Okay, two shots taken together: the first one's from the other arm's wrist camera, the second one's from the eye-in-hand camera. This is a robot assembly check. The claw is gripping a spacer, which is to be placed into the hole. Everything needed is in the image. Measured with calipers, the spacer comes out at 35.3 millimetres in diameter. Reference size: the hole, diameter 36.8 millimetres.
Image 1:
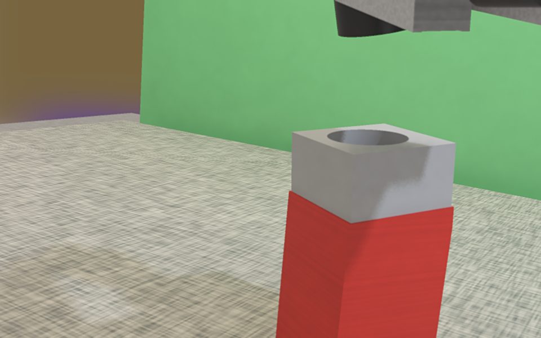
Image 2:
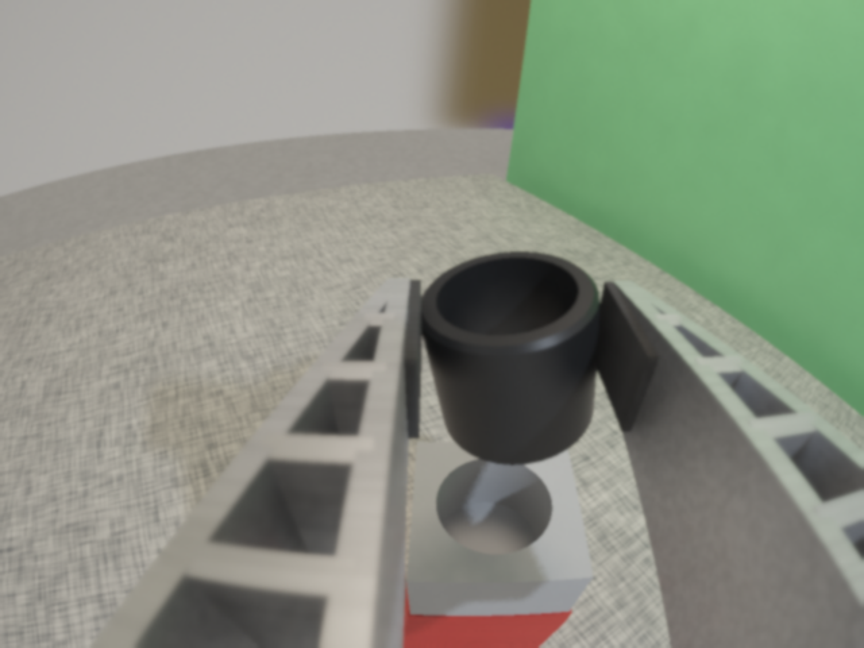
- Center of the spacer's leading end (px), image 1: (378,28)
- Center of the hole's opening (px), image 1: (367,136)
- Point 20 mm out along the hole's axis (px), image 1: (369,92)
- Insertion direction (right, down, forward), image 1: [0.00, 0.97, 0.25]
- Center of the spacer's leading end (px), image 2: (518,404)
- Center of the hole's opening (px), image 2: (494,502)
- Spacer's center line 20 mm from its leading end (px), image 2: (511,335)
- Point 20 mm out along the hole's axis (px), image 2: (501,464)
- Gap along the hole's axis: 48.0 mm
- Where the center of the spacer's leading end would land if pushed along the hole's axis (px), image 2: (497,514)
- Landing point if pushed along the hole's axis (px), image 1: (374,138)
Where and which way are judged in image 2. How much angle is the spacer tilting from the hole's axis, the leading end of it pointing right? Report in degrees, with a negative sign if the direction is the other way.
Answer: 10.2
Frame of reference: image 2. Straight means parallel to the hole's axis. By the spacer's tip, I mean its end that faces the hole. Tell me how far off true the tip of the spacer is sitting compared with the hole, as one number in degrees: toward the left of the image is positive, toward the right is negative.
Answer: -10.2°
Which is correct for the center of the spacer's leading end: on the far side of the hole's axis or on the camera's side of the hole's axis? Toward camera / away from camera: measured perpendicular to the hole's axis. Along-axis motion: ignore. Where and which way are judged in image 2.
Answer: Camera's side
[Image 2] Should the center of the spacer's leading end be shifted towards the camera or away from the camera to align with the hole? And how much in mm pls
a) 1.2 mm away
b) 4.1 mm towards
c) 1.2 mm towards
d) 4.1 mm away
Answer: d
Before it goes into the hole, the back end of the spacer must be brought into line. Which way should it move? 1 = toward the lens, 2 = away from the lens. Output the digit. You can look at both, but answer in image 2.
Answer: 2
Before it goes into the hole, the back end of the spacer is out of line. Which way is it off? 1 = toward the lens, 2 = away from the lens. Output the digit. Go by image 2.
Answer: 1
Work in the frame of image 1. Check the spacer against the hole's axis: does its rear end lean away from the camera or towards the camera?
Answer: Towards
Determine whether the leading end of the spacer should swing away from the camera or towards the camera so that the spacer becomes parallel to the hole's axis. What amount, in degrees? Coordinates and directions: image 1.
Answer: 6.6 deg towards
